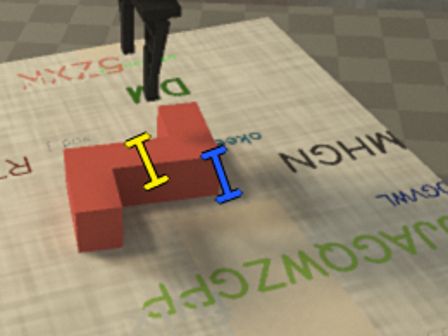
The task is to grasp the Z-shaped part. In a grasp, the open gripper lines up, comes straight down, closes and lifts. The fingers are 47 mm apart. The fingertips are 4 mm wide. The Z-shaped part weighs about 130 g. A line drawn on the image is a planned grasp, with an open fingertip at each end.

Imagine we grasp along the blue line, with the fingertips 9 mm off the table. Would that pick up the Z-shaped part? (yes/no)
no
